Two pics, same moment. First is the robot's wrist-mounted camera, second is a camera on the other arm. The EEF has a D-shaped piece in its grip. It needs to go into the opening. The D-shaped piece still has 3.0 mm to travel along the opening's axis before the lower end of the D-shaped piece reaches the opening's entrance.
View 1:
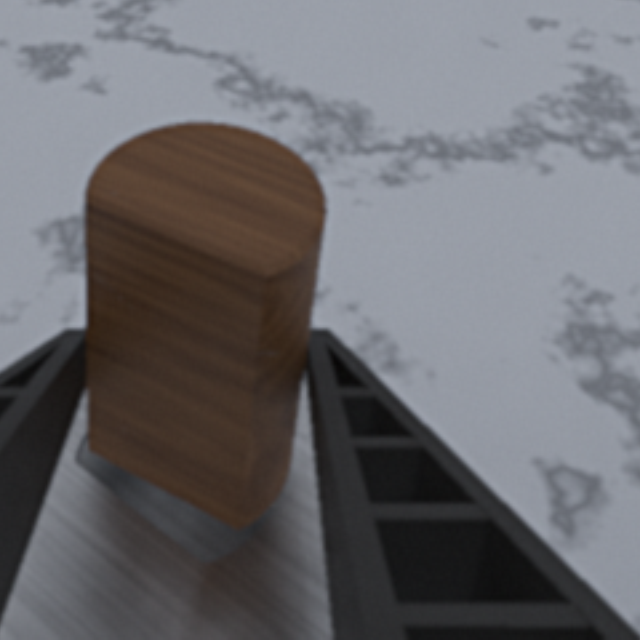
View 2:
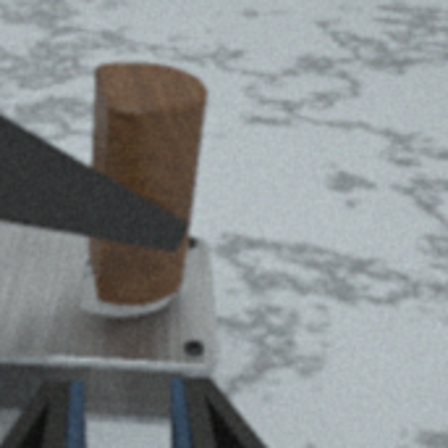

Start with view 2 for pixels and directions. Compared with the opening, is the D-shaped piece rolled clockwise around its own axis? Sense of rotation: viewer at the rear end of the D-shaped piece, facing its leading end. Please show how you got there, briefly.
Across its leading end, its midline runs from (82, 276) to (167, 274)
Matched to the opening, that would run from (82, 272) to (167, 278)
So it's rolled about 10° anticlockwise
=> No
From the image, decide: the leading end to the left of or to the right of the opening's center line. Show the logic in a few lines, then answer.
Leading end at (125, 275), opening at (117, 284)
Gap along the axis ≈ 3.0 mm
Pushed straight in, it lands at (124, 286)
Its miss has a component of 7.6 px to the right
Scale that way ≈ 4.16 px/mm
Offset = 7.6 / 4.16 = 1.8 mm
=> Right
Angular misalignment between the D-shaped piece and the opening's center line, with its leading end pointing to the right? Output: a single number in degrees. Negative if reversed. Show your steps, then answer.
Leading end at (125, 275)
30 mm back along its center line: (134, 154)
If it were straight, that would be at (130, 152)
The difference has a component of 4.2 px to the right
At about 4.65 px/mm, that's 4.2 / 4.65 = 0.9 mm
Its rear end leans asin(0.9 / 30) = 2° that way, so its leading end points to the left
=> -2
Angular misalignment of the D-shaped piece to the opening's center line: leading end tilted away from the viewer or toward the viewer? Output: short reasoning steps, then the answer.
If it were straight, the D-shaped piece would be seen about 61° from end-on
It's seen about 59° from end-on
Its rear end leans 61 - 59 = 2° toward the viewer, so its leading end points away from the viewer
=> Away
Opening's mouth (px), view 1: (177, 466)
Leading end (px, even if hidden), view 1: (190, 446)
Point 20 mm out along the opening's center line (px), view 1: (174, 365)
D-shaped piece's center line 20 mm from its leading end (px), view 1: (196, 344)
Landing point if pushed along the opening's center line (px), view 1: (190, 460)
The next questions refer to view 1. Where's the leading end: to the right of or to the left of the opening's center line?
Right
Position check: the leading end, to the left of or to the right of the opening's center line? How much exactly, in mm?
1.9 mm right
